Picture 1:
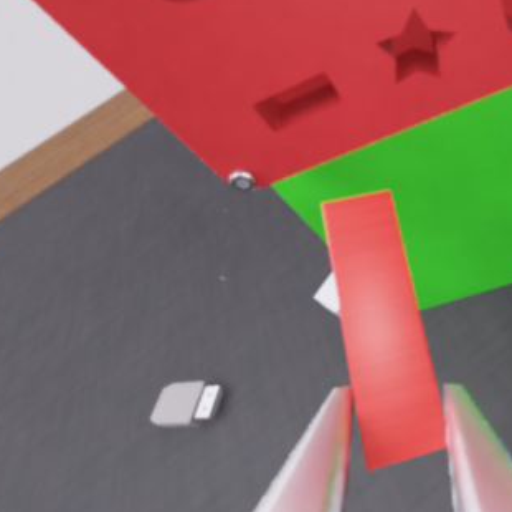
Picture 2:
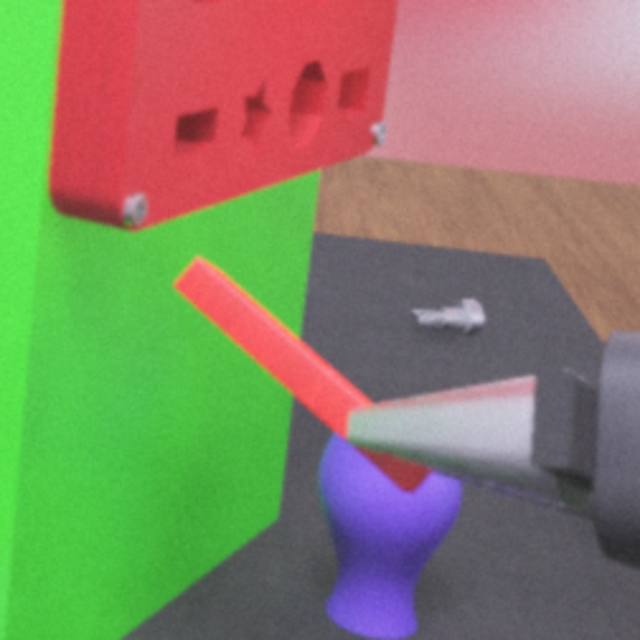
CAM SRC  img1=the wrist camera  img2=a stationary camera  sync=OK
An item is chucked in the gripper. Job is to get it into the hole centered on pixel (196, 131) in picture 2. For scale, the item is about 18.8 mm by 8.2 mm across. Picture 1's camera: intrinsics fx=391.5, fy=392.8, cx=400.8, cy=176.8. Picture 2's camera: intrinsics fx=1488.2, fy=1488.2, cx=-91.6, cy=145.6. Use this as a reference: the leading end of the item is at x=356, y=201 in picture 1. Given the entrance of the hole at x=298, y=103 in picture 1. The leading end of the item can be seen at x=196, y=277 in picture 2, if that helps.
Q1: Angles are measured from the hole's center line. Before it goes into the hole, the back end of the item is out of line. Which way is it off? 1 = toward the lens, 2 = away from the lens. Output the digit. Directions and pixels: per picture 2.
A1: 2
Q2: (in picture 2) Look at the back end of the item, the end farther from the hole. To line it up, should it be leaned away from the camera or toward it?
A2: Toward it
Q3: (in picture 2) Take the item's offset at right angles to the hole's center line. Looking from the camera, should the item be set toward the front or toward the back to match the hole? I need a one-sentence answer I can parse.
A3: It should be set toward the front.
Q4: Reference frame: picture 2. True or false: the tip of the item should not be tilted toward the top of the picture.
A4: True
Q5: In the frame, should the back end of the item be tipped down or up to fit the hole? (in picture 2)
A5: up
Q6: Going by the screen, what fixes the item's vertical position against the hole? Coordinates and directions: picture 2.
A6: Bring it higher
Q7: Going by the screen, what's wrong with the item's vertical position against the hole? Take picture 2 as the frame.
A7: It's low
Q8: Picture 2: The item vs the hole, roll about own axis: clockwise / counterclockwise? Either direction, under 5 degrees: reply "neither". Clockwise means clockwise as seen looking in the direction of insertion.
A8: Clockwise
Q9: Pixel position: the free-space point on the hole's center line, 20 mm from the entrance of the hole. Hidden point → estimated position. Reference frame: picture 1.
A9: x=287, y=159
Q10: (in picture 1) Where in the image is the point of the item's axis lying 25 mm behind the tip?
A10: x=375, y=292
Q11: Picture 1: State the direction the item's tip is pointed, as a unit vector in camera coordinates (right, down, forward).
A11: [-0.23, -0.91, 0.34]
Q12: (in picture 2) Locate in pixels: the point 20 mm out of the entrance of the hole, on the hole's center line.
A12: x=283, y=147
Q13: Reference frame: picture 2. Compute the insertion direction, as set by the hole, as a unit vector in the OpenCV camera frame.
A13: [-0.79, -0.17, 0.59]
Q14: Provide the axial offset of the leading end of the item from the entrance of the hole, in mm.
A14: 4
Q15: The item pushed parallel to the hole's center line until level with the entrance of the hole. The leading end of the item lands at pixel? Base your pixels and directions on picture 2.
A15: x=178, y=273
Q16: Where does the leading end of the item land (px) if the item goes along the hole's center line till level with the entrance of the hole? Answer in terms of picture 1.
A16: x=356, y=190
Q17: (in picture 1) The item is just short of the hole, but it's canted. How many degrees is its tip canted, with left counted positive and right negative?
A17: +13.3°
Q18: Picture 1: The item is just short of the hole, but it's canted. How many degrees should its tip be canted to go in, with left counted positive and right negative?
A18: -13.3°
